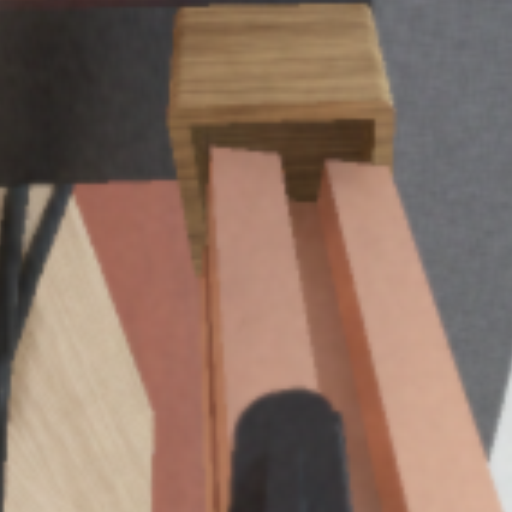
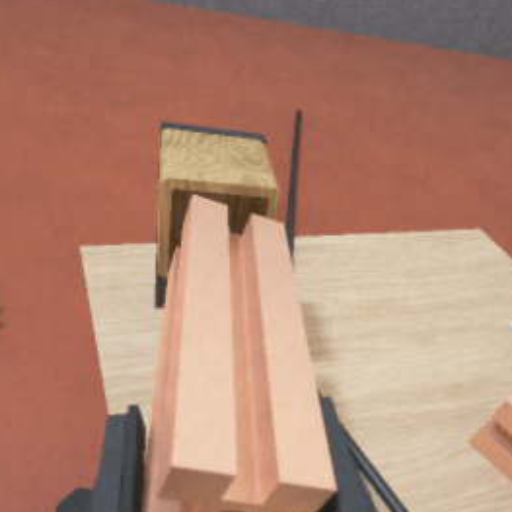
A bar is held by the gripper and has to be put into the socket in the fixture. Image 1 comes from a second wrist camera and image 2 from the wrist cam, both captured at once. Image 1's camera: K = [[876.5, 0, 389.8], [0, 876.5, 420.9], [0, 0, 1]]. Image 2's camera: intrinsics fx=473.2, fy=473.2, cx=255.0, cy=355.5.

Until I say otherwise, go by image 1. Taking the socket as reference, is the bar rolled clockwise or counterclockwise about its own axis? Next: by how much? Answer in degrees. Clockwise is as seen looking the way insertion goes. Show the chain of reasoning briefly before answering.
Across its tip, its midline runs from (204, 225) to (371, 240)
Matched to the socket, that would run from (205, 239) to (372, 227)
So it's rolled about 11° clockwise
=> clockwise, 11°
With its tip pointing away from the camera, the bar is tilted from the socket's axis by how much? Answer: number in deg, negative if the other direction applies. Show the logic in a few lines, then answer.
If it were straight, the bar would be seen about 38° from end-on
It's seen about 33° from end-on
Its tail end leans 38 - 33 = 5° towards the camera, so its tip points away from the camera
=> +5
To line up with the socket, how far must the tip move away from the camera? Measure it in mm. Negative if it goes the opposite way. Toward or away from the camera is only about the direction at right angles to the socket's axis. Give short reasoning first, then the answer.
Image 1: tip at (290, 233), socket at (287, 198)
Image 2: tip at (224, 249), socket at (216, 235)
Let g be the gap along the axis, d the offset away from image 1's camera, and s the offset to the right in image 1
s ≈ -0.1 mm
In image 1 it looks 6.0 mm out along the axis: 0.59 g + 0.81 d = 6.0
In image 2 it looks 2.0 mm across the axis (right is positive): 0.98 d + 0.22 s = 2.0
Solving: g = 7.3 mm, d = 2.1 mm
=> -2.1
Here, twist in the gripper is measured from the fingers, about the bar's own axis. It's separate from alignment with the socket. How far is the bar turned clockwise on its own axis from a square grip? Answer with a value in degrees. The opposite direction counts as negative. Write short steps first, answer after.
Across its tip, its midline runs from (204, 225) to (371, 240)
Square in the fingers, that would run from (208, 251) to (371, 215)
So it's rolled about 21° clockwise
=> +21
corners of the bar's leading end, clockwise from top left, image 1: (211, 146), (388, 166), (356, 305), (199, 294)
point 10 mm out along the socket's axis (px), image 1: (290, 233)
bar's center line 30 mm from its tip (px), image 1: (307, 340)
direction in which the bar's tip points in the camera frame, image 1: [-0.17, -0.70, 0.69]
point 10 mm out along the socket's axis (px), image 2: (218, 253)
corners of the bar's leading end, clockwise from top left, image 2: (192, 194), (283, 223), (250, 295), (168, 272)
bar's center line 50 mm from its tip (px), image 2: (226, 355)
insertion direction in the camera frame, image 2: [-0.13, -0.74, 0.66]
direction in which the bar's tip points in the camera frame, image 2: [-0.06, -0.71, 0.71]
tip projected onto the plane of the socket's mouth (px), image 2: (222, 236)
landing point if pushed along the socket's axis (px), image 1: (288, 207)
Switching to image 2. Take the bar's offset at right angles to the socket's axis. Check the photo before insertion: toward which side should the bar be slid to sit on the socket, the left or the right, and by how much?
The left, 1.9 mm
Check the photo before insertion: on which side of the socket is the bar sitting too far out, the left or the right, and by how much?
The right, 1.9 mm
